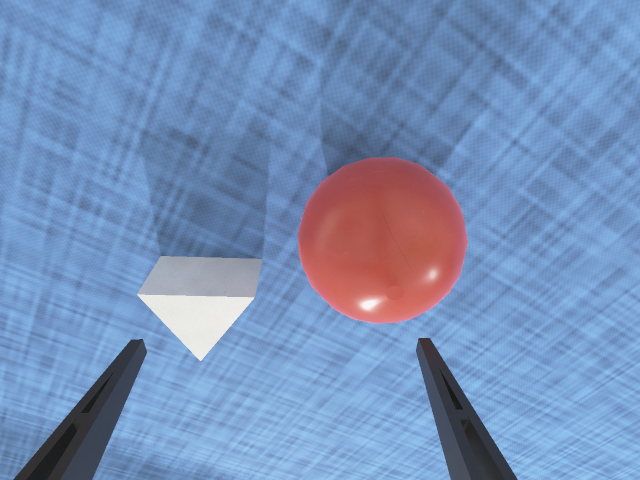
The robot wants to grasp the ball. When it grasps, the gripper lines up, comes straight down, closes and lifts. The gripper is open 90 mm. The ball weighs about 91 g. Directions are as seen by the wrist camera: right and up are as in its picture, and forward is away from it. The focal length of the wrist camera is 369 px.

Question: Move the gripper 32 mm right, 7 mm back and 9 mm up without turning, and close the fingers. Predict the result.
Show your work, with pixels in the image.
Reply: Open fingertips: (238, 324) and (525, 323)
Their height above the table: 76 mm
Way in: clear.
Between the pads: nothing. They close 10 mm short of it.
Answer: The fingers miss it, and close on air.
